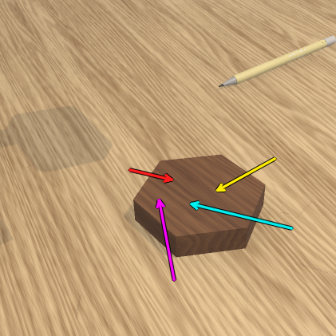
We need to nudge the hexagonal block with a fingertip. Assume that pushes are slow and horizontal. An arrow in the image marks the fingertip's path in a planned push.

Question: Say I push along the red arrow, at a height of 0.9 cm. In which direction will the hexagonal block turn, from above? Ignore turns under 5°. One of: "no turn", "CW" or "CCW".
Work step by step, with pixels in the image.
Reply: The push goes from [130, 169] to [171, 179].
In the image, it goes mostly right.
The center of mass is at [200, 202].
The push's line passes above the center of mass.
Pushing right, above the center of mass, turns it clockwise.
Answer: CW
